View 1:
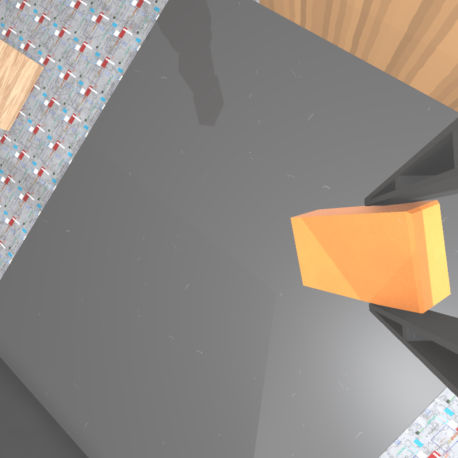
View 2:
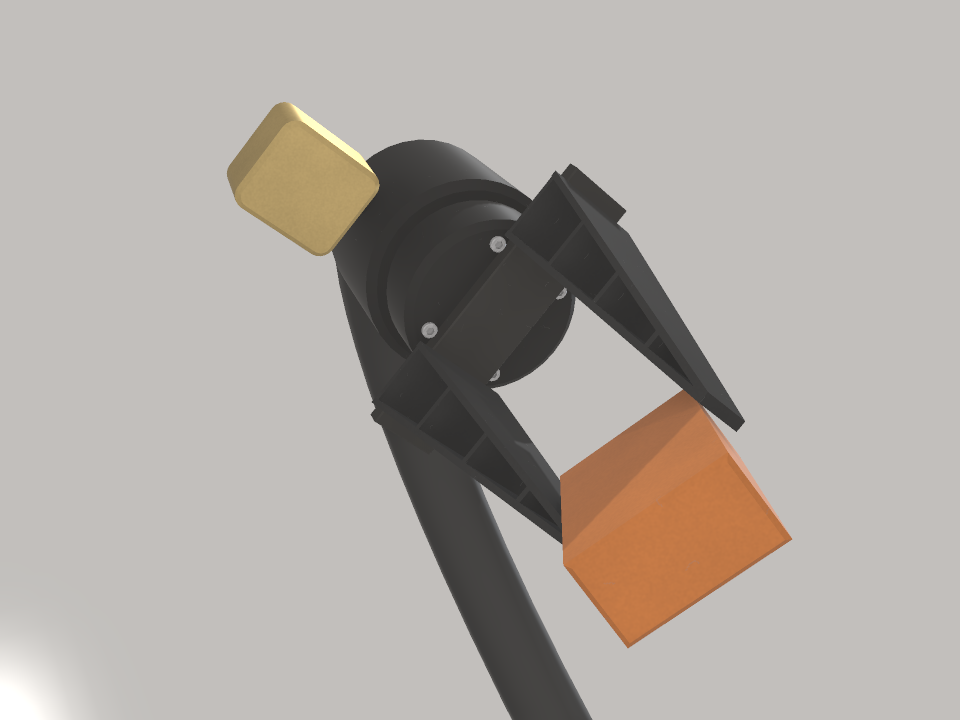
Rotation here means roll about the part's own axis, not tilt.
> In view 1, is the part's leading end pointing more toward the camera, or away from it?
away

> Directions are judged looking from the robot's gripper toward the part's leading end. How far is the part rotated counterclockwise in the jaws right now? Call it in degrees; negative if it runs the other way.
14

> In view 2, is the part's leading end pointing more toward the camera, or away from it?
toward

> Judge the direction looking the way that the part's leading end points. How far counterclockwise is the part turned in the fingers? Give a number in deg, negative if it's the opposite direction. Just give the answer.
14

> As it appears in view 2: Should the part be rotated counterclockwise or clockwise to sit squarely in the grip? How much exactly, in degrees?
14 degrees counterclockwise
